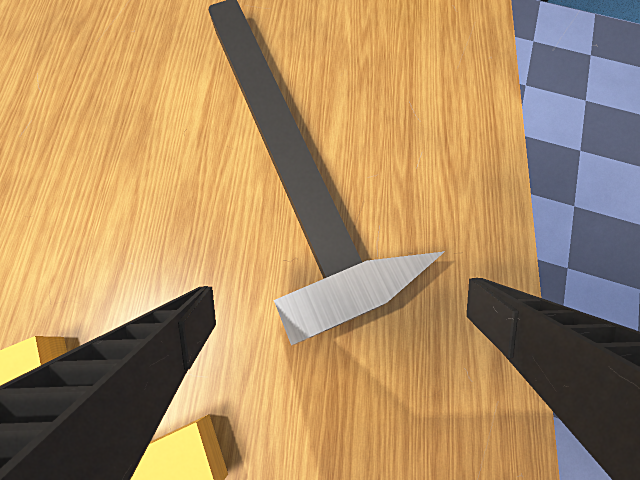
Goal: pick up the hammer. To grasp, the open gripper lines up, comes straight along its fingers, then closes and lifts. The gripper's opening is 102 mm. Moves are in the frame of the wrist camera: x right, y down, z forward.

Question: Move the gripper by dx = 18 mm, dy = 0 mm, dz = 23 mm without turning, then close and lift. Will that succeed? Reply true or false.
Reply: false

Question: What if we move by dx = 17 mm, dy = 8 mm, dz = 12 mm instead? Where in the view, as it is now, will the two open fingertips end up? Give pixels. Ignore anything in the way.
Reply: (262, 318) and (495, 310)

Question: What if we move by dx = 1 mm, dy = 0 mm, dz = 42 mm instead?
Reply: (242, 289) and (435, 284)
